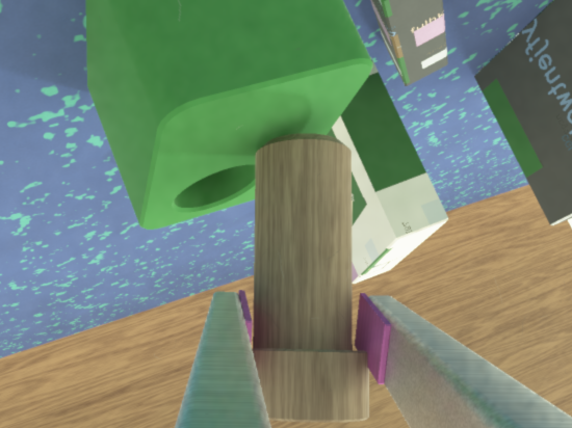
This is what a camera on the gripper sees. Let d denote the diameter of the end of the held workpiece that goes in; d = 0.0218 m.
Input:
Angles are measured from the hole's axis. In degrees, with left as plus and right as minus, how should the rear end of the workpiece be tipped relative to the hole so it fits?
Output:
-23°
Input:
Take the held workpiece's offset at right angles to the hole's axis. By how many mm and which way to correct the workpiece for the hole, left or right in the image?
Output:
23 mm left
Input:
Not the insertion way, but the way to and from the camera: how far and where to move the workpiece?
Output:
14 mm farther from the camera
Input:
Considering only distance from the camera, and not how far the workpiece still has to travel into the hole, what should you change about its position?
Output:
Move it farther from the camera
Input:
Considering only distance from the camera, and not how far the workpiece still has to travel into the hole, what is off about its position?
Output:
It is too close to the camera
